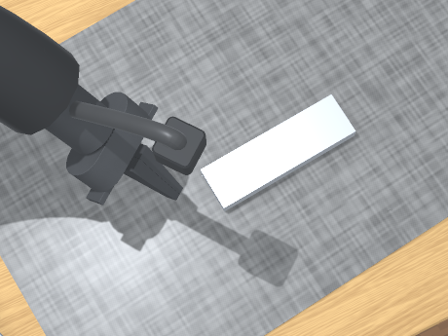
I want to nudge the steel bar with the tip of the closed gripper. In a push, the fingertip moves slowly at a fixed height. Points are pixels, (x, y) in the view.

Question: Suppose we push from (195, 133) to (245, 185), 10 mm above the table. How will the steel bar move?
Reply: It slides, and turns counterclockwise by about 25° (seen from above).
